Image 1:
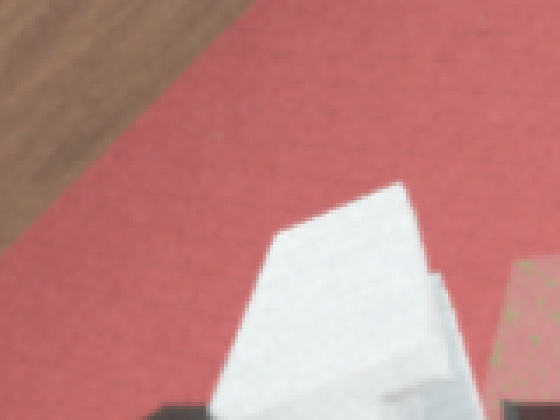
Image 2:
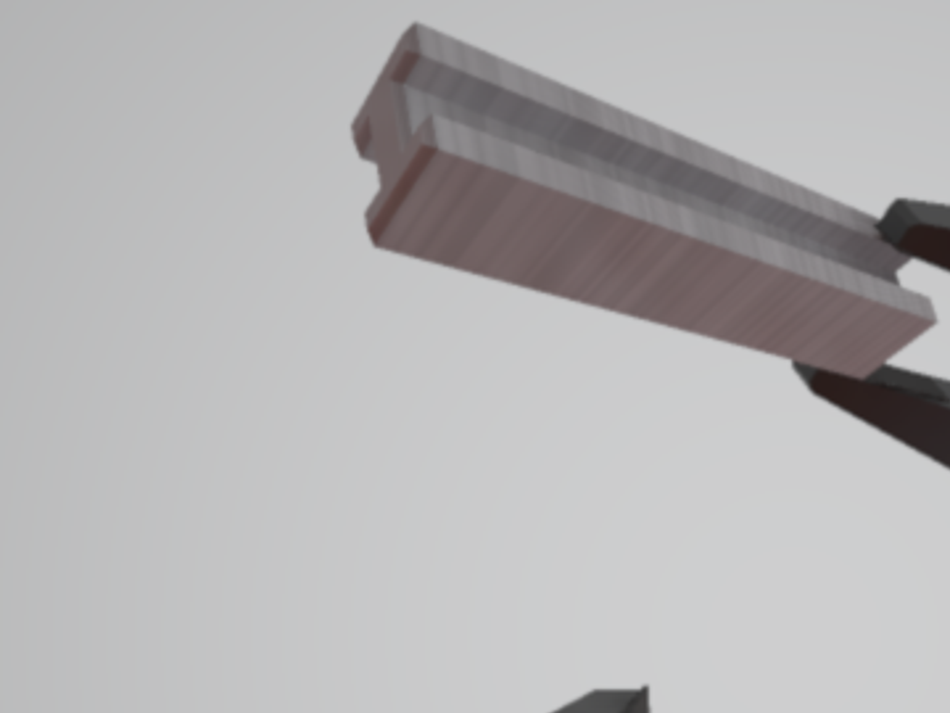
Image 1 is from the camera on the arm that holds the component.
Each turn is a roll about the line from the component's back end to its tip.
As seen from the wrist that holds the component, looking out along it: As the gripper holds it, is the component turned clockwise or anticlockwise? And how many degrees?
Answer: 22 degrees anticlockwise
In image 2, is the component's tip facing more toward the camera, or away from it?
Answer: toward
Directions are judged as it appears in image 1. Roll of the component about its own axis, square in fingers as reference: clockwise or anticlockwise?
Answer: anticlockwise
